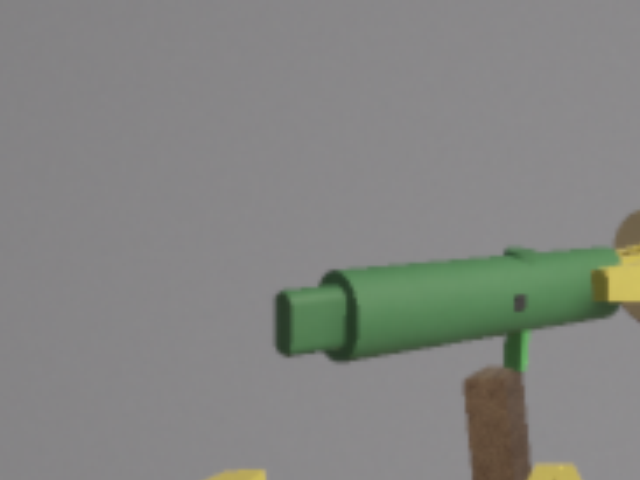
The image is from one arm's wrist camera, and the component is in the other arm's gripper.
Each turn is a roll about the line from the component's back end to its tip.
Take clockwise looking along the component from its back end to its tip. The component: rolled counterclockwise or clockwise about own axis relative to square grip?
counterclockwise

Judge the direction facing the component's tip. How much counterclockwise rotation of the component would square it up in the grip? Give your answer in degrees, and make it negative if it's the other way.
+13

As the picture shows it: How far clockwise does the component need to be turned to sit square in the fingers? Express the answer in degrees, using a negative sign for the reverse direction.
-13
